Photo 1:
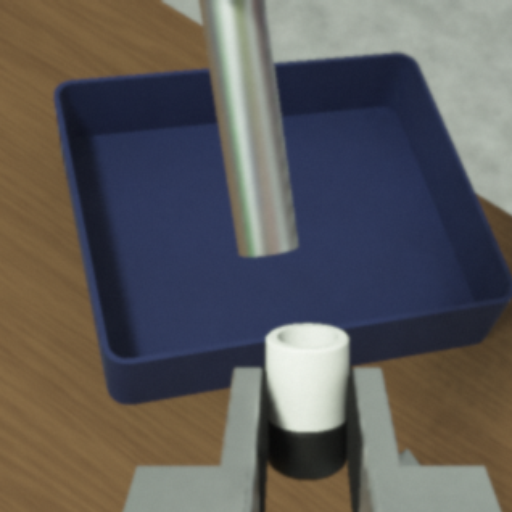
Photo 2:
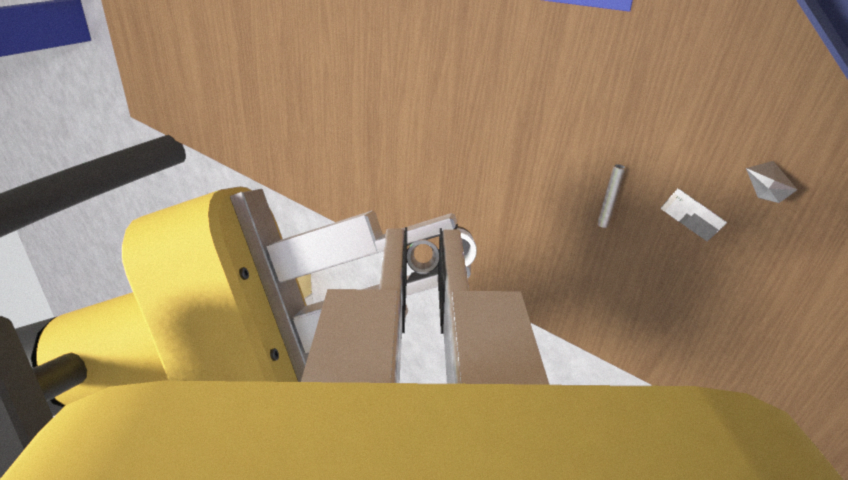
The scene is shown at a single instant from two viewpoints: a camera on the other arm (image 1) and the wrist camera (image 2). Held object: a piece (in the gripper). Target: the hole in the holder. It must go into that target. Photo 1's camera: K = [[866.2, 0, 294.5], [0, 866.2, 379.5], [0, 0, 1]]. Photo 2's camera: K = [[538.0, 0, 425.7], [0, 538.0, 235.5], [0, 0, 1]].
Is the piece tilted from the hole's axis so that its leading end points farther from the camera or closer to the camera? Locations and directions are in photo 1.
Closer
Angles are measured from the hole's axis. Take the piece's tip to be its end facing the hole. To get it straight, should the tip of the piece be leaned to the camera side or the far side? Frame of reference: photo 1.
Lean it 4° to the far side.
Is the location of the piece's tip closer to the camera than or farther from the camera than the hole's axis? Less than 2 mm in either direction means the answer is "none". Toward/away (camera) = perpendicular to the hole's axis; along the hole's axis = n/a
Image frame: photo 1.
Closer
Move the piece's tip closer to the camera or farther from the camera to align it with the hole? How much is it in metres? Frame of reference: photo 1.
0.012 m farther
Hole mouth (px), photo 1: (307, 336)
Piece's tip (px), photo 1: (268, 250)
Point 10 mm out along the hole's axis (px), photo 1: (307, 277)
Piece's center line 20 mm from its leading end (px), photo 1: (247, 107)
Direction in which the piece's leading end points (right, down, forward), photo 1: [0.14, 0.94, 0.30]
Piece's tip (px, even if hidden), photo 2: (423, 253)
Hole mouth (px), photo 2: (458, 250)
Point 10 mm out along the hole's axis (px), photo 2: (459, 255)
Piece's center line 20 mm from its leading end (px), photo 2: (423, 254)
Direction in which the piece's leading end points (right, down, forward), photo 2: [0.00, 0.02, 1.00]
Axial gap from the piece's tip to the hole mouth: 0.017 m
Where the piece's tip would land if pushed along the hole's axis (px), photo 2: (424, 245)
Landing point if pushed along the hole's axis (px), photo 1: (270, 361)
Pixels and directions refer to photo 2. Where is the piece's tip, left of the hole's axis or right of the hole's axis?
Left
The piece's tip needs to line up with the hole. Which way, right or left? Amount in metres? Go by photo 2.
0.013 m right
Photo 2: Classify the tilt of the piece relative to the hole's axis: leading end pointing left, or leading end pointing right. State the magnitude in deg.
2 deg left
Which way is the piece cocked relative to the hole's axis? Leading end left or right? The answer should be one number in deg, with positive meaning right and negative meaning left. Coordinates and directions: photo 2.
-2
